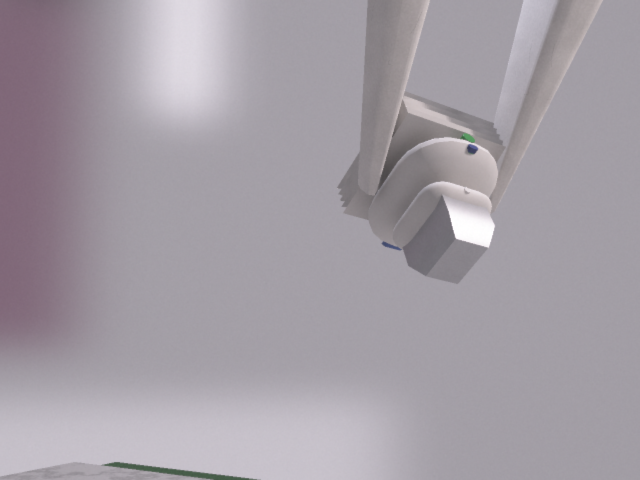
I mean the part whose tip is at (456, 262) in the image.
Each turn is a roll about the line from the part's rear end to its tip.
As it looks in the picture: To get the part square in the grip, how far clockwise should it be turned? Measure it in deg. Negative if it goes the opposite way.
-8

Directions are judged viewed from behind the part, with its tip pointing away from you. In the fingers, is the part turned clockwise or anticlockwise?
anticlockwise

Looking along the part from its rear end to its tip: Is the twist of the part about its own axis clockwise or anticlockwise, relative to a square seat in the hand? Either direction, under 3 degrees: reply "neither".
anticlockwise

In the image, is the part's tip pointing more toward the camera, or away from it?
toward
